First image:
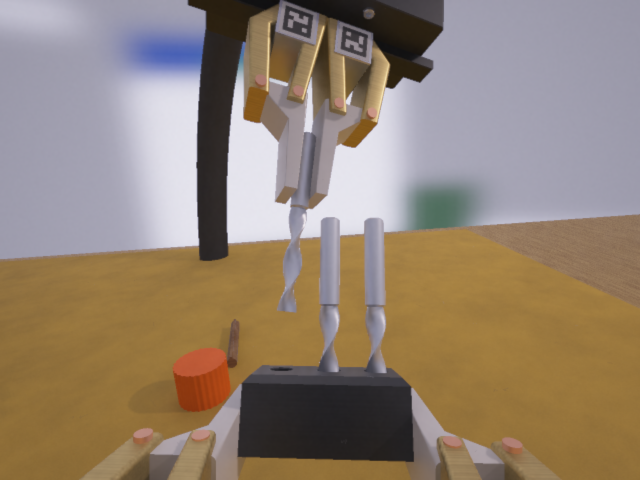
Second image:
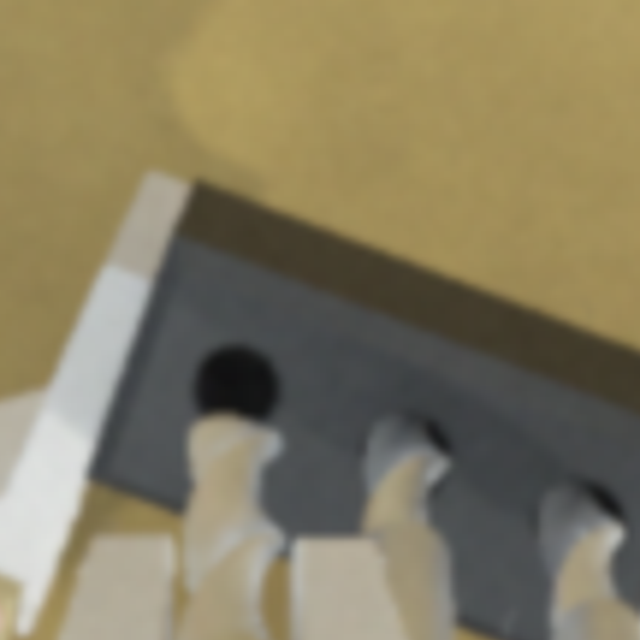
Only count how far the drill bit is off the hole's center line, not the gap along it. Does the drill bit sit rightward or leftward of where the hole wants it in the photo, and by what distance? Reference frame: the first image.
Rightward, 1.1 mm
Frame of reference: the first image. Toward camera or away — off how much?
3.3 mm away from the camera.
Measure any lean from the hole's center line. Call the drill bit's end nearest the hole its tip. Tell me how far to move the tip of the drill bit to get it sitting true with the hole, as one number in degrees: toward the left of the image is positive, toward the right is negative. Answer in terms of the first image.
-5°
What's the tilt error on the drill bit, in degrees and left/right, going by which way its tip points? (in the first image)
5° left
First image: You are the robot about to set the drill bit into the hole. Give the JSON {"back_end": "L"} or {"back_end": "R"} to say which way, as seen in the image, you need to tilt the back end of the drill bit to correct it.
{"back_end": "L"}
